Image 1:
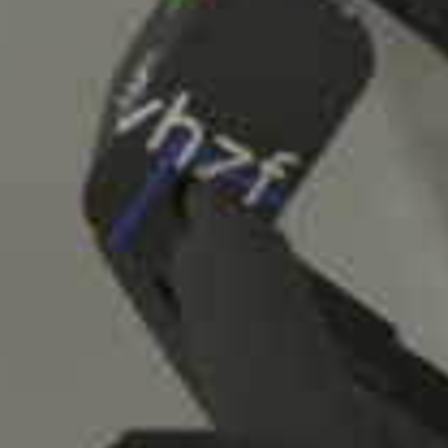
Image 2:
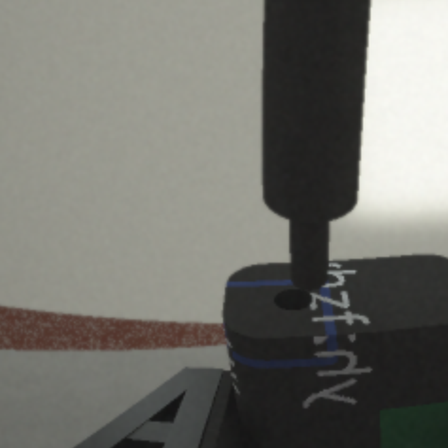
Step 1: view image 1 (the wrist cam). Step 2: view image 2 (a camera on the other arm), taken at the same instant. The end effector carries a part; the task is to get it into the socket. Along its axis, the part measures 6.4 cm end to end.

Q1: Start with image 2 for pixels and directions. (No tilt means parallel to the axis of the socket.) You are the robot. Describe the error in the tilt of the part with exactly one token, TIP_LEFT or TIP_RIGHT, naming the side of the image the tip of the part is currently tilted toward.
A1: TIP_LEFT

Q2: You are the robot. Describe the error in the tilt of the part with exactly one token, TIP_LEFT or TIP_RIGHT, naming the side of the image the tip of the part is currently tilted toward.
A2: TIP_LEFT

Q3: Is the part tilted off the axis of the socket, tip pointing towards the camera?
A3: No

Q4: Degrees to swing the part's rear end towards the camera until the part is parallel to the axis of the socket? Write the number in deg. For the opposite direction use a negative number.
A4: -10

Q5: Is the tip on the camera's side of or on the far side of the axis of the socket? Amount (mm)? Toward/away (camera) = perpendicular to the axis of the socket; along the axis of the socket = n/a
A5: Camera's side, 0.5 mm
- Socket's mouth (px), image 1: (194,198)
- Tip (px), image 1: (209,199)
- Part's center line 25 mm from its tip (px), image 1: (273,383)
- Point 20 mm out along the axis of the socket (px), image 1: (186,322)
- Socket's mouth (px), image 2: (293,299)
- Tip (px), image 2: (309,278)
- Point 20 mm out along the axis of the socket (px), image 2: (283,121)
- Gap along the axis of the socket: 2.9 mm
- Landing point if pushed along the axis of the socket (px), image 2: (310,301)
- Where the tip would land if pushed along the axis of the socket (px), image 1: (210,184)

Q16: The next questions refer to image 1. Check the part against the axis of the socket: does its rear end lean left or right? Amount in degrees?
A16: Right, 10°

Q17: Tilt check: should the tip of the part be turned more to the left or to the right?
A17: right
